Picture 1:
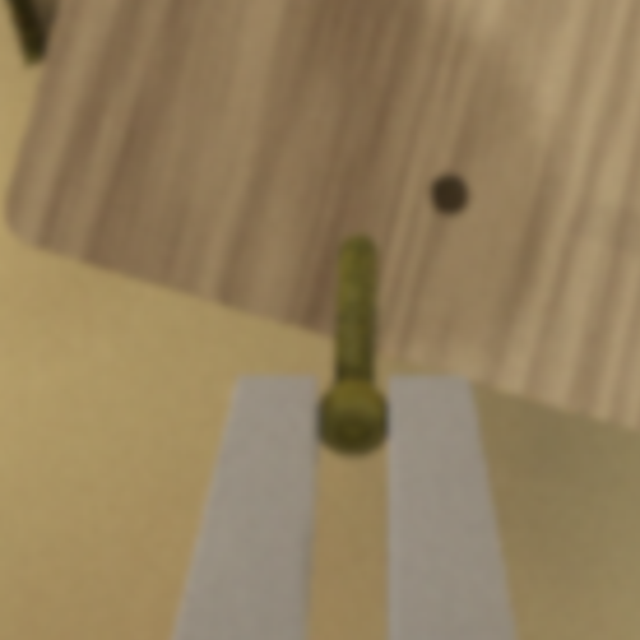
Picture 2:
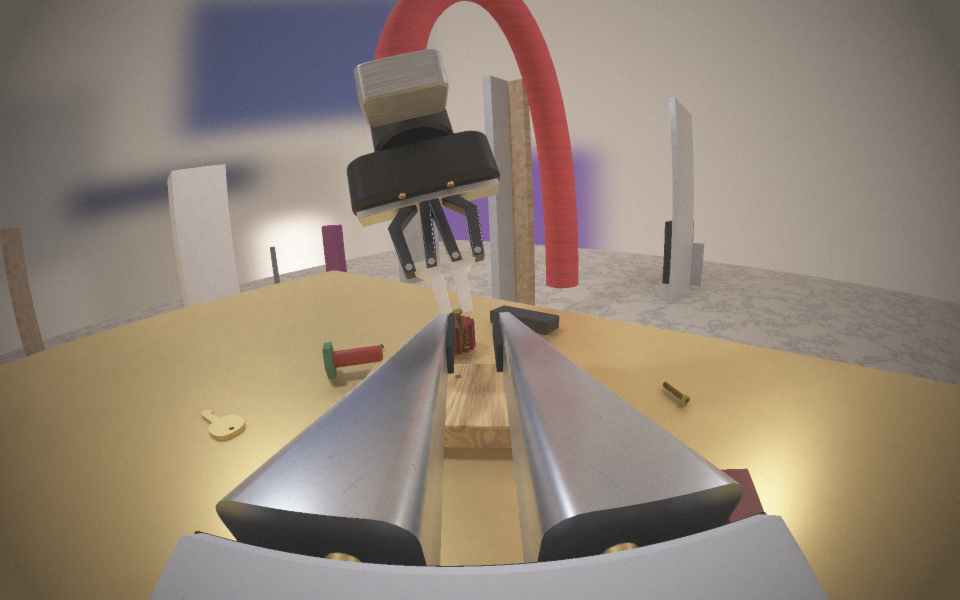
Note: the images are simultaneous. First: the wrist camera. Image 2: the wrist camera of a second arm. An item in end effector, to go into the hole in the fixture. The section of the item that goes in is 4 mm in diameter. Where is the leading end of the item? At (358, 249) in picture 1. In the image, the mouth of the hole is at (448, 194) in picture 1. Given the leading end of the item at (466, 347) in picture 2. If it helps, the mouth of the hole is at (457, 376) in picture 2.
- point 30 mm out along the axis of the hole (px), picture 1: (409, 217)
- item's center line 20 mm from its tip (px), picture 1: (354, 390)
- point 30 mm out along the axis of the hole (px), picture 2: (454, 332)
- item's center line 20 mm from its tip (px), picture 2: (458, 317)
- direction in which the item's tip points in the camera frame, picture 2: [0.26, 0.94, -0.23]
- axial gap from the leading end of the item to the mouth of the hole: 17 mm
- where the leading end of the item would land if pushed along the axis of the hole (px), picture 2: (468, 372)
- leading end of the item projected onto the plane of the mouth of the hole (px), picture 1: (386, 232)
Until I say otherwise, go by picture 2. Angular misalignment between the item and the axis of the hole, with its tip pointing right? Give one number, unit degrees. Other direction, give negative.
11
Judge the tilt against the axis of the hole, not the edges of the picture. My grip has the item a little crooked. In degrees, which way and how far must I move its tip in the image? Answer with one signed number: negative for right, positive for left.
11°
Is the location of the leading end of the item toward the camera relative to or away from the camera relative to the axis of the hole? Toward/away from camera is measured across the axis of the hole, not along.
away
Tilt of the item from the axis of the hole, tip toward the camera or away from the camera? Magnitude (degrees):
toward, 30°
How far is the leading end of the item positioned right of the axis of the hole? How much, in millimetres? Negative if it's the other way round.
7
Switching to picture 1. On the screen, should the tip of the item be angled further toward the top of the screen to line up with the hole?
No
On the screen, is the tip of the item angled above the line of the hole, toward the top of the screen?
Yes
